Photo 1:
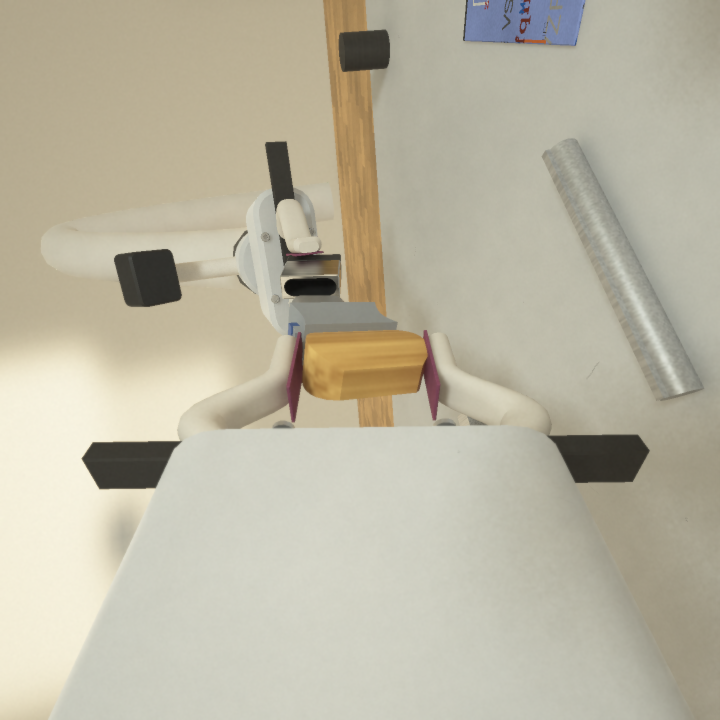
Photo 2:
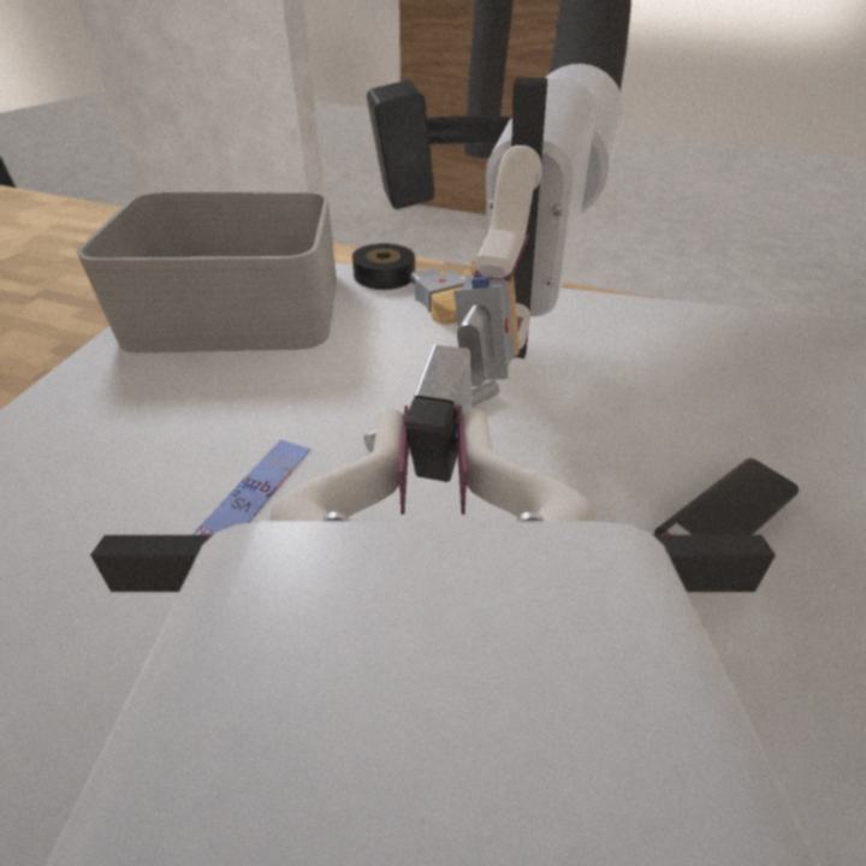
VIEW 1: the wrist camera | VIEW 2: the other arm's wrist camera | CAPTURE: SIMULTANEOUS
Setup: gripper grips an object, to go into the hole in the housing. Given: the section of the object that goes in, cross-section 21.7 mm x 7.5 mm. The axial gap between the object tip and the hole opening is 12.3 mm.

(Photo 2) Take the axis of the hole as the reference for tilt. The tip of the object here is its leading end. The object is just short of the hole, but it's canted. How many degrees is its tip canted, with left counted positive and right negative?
+5°

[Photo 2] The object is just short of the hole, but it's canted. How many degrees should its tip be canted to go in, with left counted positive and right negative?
-5°

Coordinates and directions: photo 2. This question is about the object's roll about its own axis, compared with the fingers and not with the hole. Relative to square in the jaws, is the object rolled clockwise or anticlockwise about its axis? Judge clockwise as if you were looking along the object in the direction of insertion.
clockwise

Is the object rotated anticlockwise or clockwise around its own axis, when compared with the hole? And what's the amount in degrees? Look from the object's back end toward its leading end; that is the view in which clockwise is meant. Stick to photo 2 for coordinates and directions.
clockwise, 10 deg

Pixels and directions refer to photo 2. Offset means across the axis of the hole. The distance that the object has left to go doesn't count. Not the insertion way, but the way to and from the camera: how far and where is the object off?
2.8 mm too far from the camera

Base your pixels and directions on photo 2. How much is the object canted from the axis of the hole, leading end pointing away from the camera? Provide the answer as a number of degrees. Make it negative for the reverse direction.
-21

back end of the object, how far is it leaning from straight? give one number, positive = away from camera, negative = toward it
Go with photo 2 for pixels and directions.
+21°

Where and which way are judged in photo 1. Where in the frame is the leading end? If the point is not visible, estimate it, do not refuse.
(316, 304)

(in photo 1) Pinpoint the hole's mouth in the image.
(310, 287)

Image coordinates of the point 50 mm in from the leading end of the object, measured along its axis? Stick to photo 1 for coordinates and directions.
(366, 363)

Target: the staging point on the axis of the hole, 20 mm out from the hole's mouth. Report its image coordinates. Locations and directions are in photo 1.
(305, 307)

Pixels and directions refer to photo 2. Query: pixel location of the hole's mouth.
(453, 376)

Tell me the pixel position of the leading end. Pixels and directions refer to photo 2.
(471, 356)

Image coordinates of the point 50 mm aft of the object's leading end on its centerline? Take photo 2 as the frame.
(496, 307)

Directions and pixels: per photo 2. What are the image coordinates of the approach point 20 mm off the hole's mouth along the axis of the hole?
(468, 330)

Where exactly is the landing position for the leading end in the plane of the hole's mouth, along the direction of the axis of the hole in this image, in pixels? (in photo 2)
(462, 385)

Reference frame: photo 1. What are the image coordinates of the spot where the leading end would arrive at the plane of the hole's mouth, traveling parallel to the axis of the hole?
(318, 292)

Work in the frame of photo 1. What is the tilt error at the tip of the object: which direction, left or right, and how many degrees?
Left, 21°

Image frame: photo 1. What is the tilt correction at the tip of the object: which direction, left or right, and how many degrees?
Right, 21°
